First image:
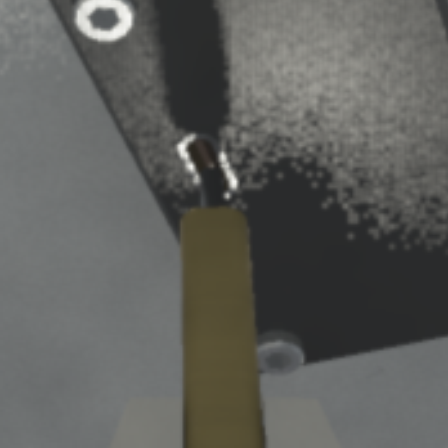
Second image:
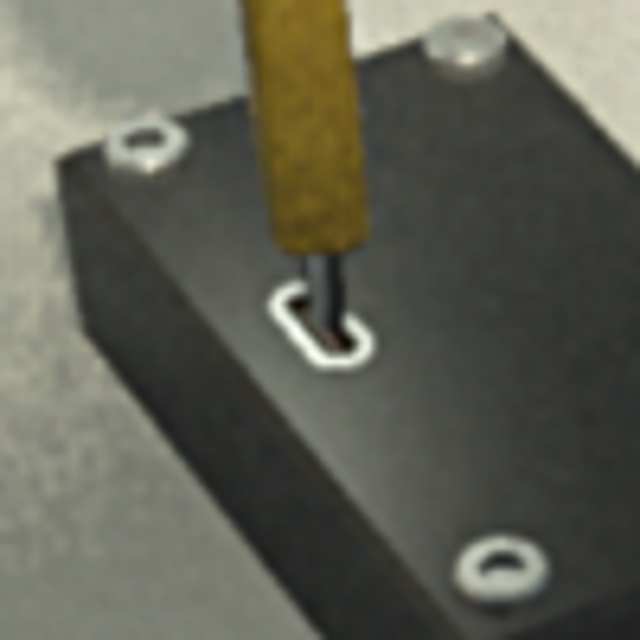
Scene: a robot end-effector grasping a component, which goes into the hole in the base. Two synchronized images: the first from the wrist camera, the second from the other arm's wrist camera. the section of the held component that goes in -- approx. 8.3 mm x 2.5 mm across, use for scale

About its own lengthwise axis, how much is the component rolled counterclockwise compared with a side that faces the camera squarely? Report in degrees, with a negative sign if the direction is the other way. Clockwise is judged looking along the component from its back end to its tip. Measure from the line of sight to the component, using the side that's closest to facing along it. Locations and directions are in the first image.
0
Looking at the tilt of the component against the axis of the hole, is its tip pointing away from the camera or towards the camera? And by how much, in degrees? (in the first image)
2° away
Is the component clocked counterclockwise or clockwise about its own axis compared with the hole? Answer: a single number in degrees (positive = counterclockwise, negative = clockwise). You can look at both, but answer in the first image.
-18
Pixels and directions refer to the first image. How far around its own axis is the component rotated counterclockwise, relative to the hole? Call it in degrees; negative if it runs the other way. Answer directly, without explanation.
-18
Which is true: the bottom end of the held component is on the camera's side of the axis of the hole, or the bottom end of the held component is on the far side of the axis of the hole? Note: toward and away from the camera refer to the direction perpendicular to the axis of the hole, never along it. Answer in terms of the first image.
Far side
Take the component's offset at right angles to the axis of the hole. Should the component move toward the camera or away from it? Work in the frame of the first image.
toward
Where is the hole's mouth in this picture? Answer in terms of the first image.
(208, 166)
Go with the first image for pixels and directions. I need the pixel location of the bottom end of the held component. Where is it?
(212, 193)
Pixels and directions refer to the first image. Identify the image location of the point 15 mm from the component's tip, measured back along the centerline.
(217, 303)
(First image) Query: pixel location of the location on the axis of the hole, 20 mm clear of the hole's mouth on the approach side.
(212, 318)
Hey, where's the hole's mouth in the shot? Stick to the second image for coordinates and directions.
(321, 325)
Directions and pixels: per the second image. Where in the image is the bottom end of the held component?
(324, 299)
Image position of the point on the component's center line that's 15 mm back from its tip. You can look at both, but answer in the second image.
(305, 114)
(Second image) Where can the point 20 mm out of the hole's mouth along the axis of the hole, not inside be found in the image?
(294, 86)
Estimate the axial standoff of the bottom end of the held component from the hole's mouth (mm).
3.0
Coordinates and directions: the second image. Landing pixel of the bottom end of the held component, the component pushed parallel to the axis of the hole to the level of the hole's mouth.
(328, 333)
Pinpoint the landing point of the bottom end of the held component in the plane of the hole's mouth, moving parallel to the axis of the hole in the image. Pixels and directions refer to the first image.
(211, 173)
